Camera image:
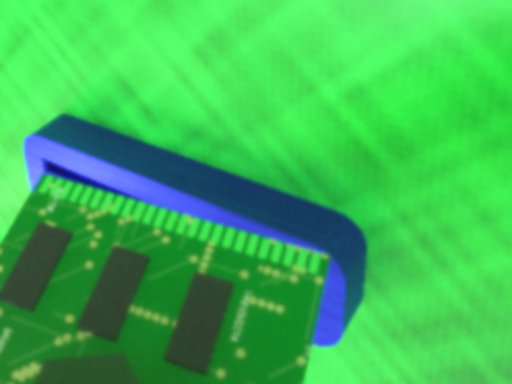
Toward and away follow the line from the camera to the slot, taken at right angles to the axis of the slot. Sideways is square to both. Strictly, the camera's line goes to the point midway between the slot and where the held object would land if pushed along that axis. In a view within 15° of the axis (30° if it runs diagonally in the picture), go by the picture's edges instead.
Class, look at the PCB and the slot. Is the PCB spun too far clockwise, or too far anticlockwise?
clockwise

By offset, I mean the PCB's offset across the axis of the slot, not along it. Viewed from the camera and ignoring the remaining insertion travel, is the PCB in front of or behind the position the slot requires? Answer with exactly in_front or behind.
in_front

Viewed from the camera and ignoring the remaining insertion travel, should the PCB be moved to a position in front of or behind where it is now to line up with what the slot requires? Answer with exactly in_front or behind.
behind

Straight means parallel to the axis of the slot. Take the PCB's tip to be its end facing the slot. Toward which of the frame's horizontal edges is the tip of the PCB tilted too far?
Toward the top edge

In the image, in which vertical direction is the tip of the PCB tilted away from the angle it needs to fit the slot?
Up

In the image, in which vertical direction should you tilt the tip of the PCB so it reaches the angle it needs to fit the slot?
Down
